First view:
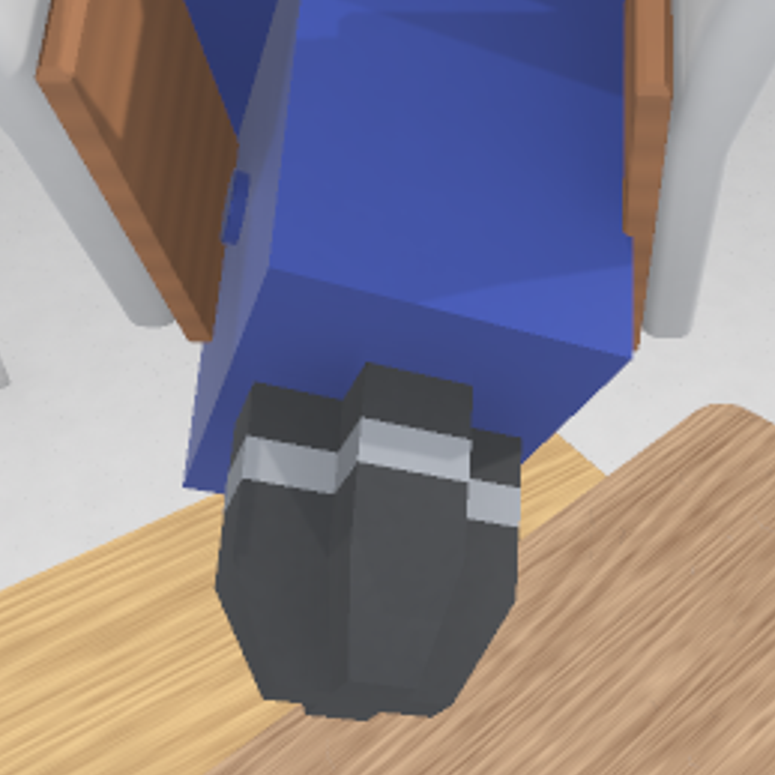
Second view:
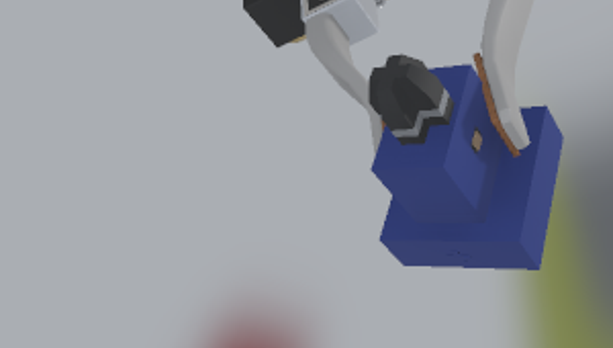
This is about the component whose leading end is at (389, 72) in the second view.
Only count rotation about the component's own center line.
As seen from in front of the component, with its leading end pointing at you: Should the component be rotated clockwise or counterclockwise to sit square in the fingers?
Counterclockwise
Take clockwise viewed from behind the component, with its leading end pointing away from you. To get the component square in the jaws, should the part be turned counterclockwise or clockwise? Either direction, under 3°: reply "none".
Clockwise
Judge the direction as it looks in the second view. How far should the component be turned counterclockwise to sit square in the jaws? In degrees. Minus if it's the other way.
24
